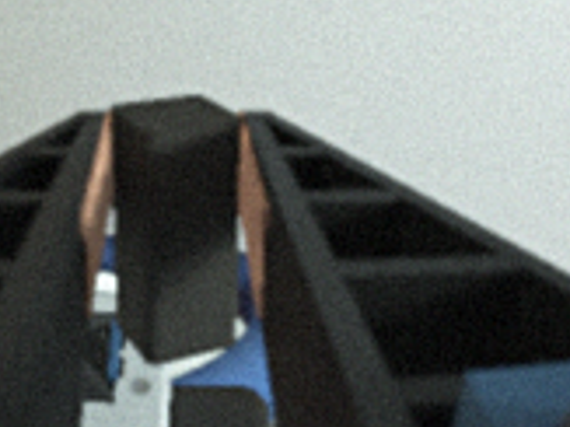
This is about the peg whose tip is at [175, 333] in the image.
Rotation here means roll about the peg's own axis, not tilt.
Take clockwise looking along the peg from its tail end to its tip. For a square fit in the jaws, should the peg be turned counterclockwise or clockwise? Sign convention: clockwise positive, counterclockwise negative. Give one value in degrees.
24
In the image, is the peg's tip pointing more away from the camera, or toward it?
away
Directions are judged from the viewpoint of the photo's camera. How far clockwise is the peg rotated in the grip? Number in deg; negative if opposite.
-24
